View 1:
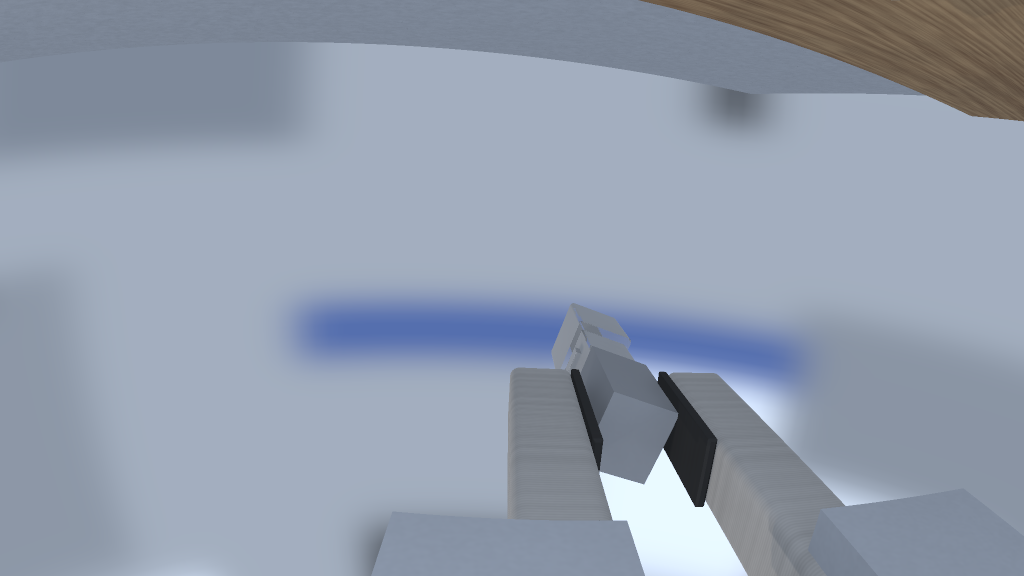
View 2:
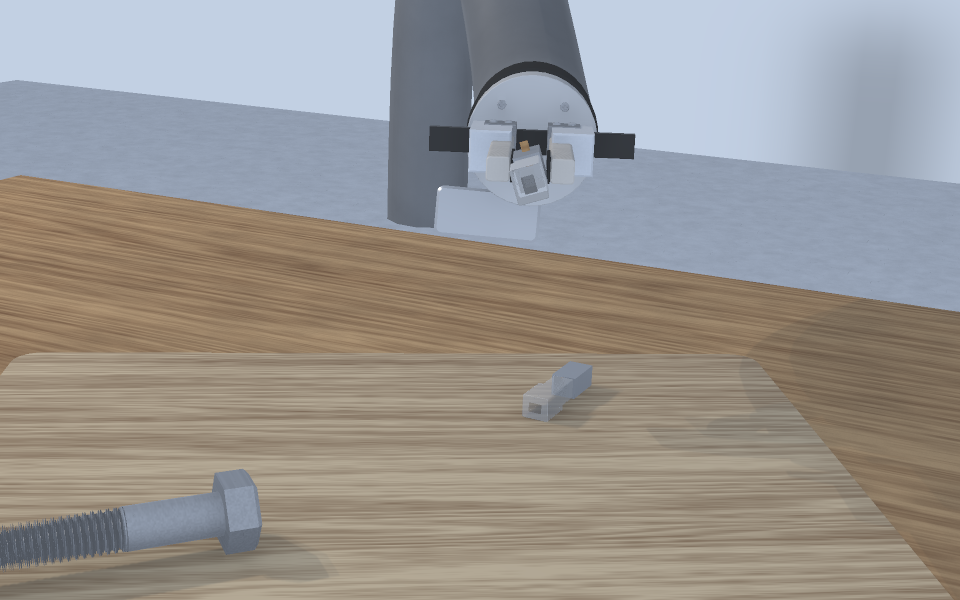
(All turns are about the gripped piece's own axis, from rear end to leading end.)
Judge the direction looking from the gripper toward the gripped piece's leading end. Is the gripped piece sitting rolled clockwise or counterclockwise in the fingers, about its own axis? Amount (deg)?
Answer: clockwise, 18°
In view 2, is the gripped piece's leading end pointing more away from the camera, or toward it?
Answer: toward
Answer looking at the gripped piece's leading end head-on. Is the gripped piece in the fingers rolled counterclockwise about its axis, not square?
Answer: yes
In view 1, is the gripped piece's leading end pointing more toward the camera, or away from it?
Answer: away
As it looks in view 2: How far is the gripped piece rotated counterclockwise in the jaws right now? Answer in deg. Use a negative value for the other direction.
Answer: 18
